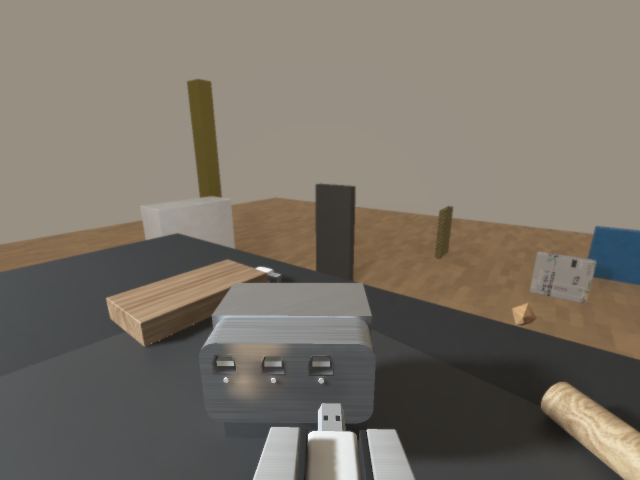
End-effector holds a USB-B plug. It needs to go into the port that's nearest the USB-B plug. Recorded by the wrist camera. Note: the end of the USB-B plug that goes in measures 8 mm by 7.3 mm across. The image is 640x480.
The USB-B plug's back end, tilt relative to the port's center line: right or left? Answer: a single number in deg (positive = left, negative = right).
0
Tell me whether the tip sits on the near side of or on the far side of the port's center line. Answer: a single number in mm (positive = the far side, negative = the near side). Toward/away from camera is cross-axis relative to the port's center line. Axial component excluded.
1
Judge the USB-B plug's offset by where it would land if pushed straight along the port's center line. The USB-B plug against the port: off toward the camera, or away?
away
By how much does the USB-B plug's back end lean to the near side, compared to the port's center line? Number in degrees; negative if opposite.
0
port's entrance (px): x=321, y=365
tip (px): x=331, y=412
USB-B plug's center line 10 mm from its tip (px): x=331, y=441
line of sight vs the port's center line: 38°
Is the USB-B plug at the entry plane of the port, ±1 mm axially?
no
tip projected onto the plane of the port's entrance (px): x=330, y=369
